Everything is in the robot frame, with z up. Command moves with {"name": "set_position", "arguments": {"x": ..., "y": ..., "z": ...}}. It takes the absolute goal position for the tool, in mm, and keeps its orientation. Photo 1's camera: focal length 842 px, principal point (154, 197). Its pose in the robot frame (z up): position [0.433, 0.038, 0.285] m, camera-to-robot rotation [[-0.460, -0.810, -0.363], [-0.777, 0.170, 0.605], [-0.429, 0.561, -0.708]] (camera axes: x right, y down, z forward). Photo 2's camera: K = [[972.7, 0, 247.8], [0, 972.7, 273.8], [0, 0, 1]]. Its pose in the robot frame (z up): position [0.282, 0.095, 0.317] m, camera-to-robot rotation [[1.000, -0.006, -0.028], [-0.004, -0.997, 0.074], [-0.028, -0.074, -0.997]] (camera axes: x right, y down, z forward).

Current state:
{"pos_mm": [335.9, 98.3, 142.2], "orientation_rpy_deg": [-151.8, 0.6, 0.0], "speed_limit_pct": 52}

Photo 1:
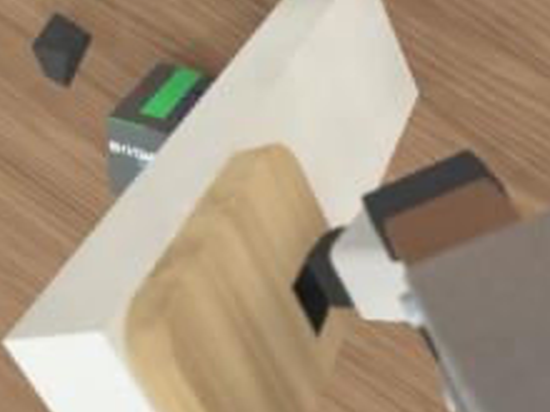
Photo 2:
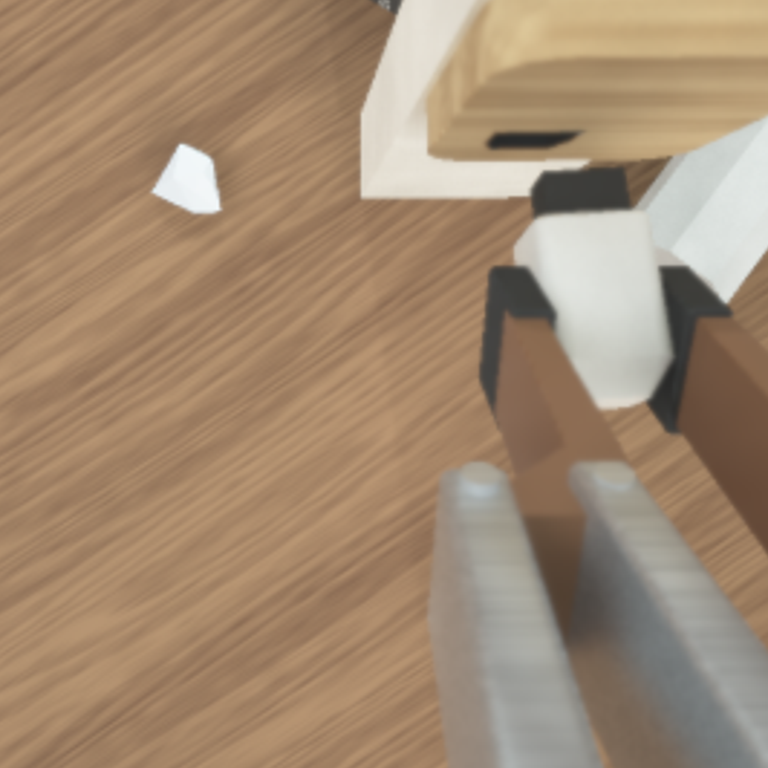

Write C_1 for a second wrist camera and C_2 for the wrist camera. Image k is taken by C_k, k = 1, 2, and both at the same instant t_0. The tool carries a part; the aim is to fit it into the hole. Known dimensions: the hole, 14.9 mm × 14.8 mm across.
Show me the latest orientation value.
[-151.8, 0.6, 0.0]
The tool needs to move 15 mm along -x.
{"name": "set_position", "arguments": {"x": 320.9, "y": 98.3, "z": 142.2}}
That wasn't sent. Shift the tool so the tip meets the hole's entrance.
{"name": "set_position", "arguments": {"x": 328.6, "y": 106.0, "z": 142.4}}
